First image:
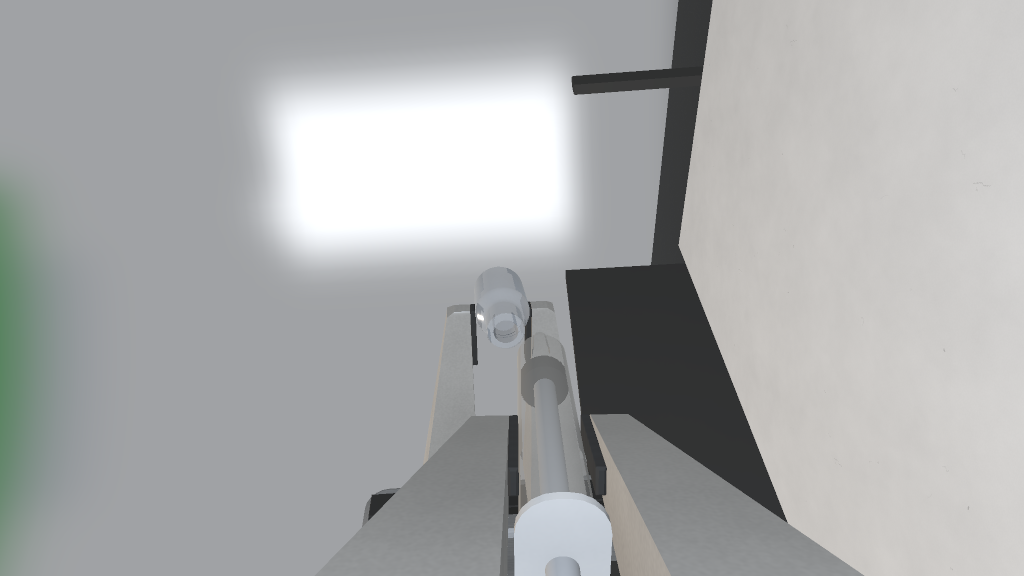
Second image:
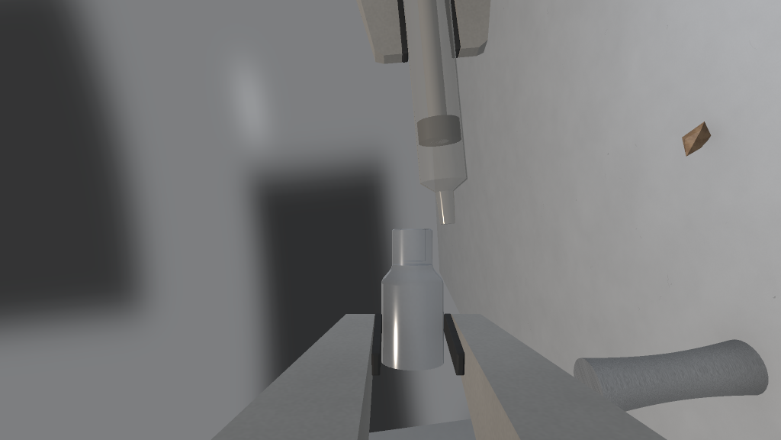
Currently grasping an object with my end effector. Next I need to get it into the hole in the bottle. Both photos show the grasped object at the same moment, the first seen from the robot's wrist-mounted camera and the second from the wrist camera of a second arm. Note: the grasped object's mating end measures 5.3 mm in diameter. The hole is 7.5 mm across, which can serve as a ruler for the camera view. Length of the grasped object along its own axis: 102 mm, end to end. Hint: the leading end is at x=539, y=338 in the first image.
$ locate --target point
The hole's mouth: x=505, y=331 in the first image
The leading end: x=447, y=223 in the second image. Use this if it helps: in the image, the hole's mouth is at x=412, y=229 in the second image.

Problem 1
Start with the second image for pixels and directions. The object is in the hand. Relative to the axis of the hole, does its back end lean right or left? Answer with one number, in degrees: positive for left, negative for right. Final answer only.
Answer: +4.9
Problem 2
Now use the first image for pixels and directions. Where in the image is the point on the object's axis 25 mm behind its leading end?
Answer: x=543, y=378
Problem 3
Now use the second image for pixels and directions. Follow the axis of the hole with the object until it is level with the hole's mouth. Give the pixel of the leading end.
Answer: x=447, y=228
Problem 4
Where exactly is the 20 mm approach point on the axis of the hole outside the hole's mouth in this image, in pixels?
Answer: x=412, y=161
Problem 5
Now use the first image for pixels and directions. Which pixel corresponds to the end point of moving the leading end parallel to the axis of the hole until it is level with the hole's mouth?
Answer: x=538, y=336
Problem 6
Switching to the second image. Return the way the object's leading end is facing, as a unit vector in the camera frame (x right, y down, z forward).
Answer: [0.09, 1.00, -0.05]
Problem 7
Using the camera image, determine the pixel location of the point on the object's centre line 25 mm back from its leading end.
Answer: x=439, y=138
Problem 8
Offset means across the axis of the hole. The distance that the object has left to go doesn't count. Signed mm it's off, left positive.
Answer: -10.2 mm
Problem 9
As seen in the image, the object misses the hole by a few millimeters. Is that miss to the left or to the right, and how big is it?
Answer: To the right, 10.2 mm
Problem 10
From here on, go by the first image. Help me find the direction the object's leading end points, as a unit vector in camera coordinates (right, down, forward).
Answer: [0.01, -0.34, 0.94]
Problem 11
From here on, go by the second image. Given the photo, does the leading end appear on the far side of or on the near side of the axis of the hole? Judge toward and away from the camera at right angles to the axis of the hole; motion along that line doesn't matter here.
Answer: Near side
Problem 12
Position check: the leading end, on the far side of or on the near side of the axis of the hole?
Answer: Near side
